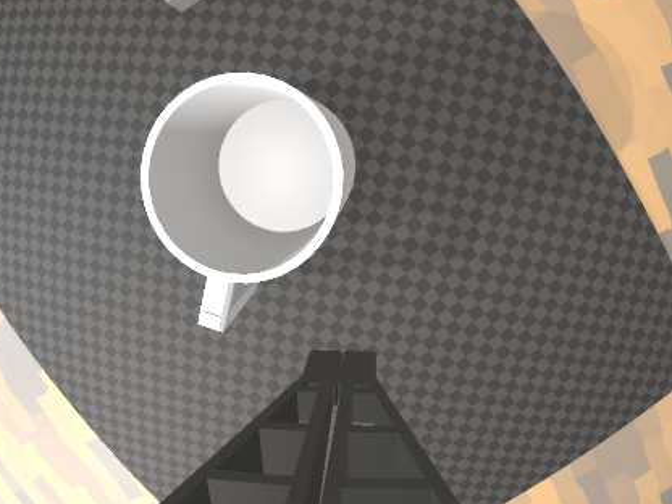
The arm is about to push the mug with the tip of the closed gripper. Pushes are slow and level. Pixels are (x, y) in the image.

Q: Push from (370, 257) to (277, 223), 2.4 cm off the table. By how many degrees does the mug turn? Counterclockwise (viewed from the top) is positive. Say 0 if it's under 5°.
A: -35

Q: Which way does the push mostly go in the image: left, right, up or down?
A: left
